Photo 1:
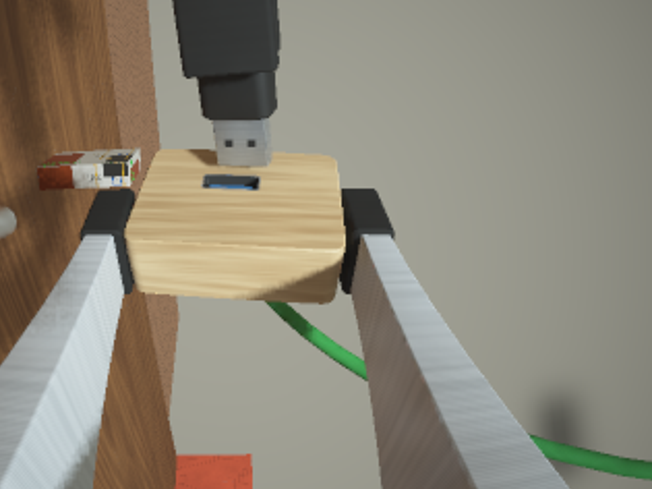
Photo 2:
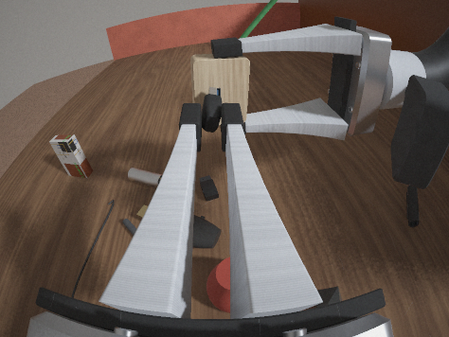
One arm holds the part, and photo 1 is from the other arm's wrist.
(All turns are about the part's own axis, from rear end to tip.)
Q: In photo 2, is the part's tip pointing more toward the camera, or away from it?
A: away
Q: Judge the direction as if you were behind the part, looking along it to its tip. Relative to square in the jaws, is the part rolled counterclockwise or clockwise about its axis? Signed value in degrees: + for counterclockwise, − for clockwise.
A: -11
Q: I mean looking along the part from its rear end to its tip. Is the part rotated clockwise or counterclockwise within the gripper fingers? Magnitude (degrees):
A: clockwise, 11°
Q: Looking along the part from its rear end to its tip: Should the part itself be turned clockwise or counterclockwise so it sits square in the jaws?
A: counterclockwise
